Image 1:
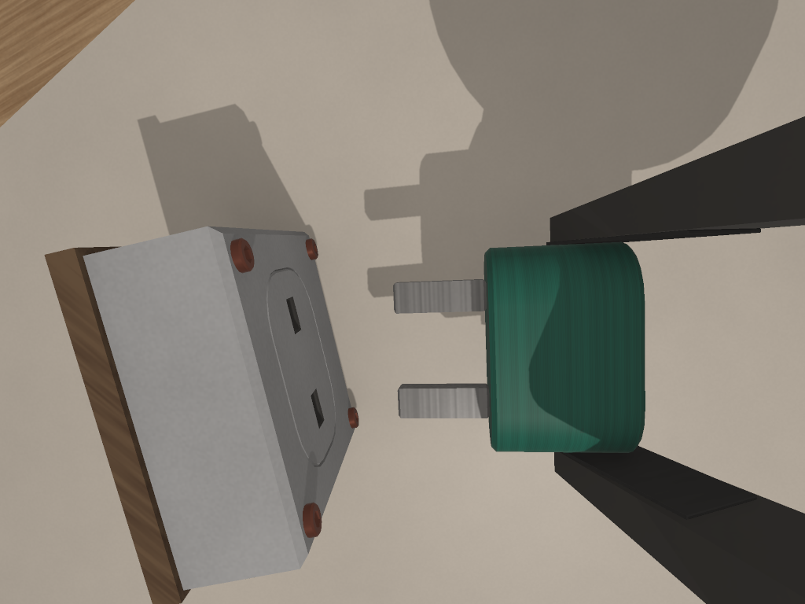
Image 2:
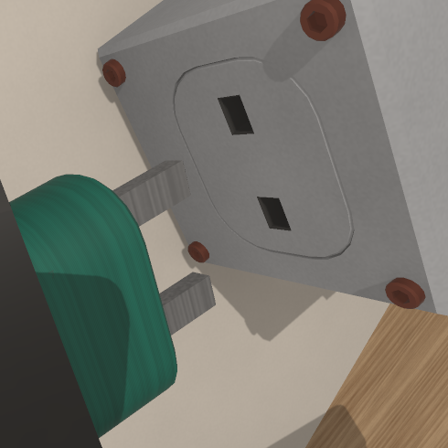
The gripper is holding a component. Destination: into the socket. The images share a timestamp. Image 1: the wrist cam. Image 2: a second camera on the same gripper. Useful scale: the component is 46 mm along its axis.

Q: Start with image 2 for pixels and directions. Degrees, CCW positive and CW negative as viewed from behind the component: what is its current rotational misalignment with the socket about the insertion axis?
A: -3°
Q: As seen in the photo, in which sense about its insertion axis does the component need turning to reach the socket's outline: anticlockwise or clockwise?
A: anticlockwise
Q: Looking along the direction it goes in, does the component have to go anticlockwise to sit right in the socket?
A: Yes
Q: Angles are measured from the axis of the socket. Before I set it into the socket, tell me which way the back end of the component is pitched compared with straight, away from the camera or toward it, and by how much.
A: Toward the camera by 9°
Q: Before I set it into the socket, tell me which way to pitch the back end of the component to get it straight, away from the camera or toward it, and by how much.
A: Away from the camera by 9°
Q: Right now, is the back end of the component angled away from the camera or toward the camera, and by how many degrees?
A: Toward the camera, 9 degrees
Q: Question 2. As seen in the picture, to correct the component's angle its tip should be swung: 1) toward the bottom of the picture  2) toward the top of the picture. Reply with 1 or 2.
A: 2
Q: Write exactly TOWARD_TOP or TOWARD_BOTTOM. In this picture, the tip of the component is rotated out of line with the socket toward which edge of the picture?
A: TOWARD_BOTTOM
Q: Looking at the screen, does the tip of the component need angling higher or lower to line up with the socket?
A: Higher
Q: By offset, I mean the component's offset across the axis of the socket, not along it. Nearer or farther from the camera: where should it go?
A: farther
